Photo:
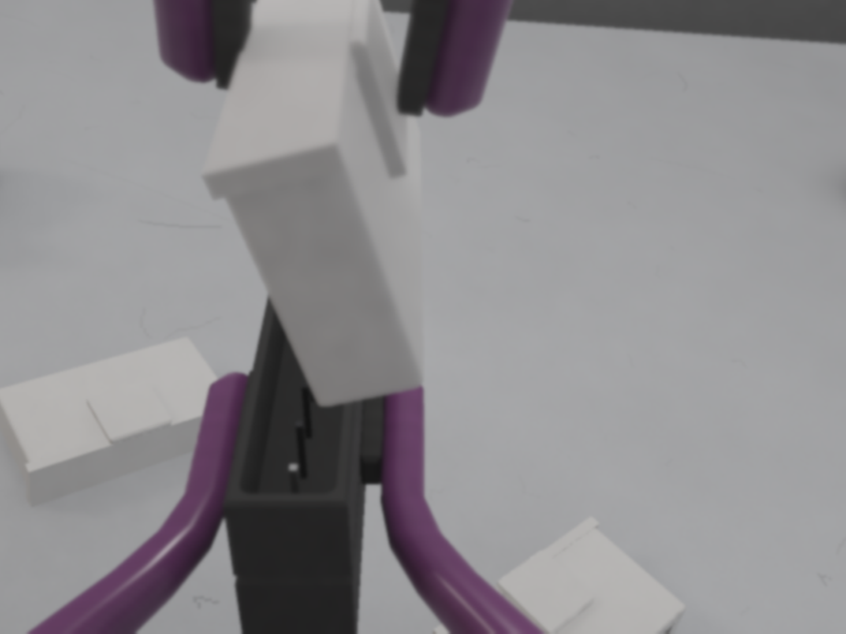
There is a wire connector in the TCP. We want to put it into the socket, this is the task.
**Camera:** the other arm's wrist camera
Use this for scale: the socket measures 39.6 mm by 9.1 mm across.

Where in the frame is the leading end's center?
[377, 248]

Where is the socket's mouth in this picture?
[306, 356]

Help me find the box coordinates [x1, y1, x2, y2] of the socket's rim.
[237, 254, 357, 493]

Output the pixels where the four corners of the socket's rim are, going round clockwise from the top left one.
[285, 254], [357, 254], [335, 493], [237, 493]

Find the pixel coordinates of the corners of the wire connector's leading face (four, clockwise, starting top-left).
[345, 150], [420, 132], [425, 389], [317, 410]

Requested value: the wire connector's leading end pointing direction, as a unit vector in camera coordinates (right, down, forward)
[0.26, 0.79, 0.55]

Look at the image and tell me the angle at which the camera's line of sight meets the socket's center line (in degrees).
51

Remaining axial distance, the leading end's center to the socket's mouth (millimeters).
19.7 mm

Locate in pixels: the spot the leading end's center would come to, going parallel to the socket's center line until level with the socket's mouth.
[382, 409]

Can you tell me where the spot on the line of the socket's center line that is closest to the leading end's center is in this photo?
[294, 201]

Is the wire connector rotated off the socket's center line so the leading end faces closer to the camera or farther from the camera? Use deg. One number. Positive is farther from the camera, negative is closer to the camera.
1

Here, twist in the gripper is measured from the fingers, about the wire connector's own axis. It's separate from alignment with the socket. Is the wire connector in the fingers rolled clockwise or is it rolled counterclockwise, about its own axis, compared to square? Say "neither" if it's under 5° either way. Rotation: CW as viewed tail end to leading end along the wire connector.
neither

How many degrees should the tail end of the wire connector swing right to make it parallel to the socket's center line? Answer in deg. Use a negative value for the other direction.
15

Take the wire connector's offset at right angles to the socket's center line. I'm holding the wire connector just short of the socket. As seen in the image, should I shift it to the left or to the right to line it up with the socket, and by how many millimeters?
To the left, 7.6 mm

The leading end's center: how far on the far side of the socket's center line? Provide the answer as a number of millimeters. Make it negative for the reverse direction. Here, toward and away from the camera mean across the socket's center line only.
-9.2

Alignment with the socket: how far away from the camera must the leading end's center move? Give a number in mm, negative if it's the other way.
9.2
